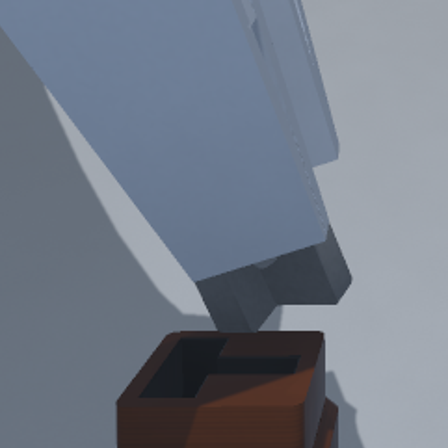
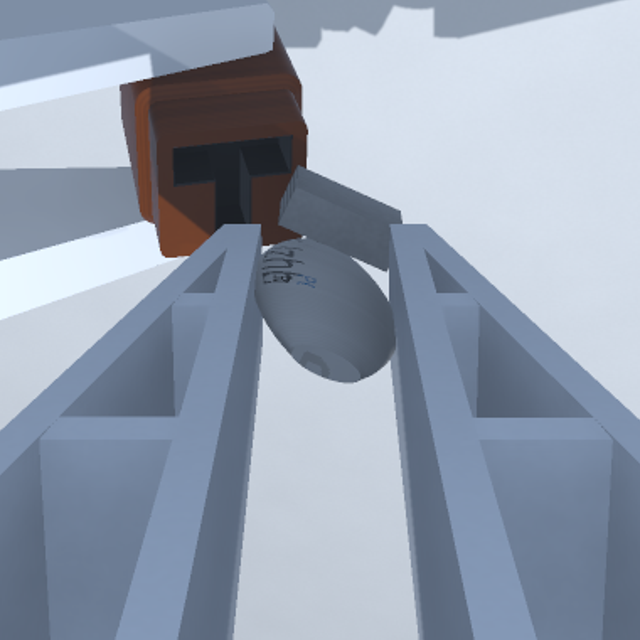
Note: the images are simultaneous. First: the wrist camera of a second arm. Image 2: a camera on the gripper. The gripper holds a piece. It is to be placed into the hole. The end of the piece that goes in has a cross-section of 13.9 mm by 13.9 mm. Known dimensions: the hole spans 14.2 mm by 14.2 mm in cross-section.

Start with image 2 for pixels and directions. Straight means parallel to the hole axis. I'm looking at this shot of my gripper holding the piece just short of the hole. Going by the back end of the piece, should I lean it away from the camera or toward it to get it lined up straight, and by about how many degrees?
Away from the camera, 22°

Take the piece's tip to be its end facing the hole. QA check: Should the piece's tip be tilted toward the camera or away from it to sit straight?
The tip should be tilted 22° toward the camera.

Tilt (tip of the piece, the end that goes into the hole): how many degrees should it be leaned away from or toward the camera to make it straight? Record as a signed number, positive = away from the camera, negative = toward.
-22°

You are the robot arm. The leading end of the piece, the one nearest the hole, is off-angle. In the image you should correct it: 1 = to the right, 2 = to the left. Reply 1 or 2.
2

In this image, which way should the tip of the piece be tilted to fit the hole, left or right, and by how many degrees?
Left, 8 degrees

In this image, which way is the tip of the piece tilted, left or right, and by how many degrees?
Right, 8 degrees

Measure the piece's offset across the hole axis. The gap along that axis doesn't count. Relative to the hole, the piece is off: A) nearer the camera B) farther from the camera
B

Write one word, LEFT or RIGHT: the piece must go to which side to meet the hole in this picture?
LEFT

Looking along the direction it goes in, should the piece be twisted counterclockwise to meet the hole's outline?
Yes.
